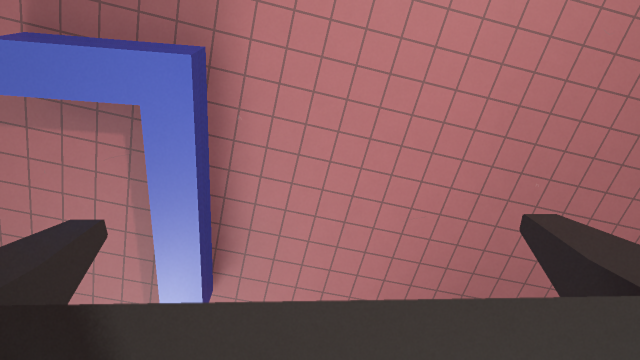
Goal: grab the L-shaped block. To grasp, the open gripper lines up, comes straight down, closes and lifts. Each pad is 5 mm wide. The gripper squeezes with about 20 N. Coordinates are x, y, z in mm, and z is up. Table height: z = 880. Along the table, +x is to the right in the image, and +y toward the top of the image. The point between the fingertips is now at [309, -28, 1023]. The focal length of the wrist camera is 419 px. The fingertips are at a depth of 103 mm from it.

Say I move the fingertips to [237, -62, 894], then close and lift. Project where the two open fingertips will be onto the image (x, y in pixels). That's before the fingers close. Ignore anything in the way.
[91, 159] and [275, 157]

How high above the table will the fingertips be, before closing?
14 mm

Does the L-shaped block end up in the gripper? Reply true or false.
true
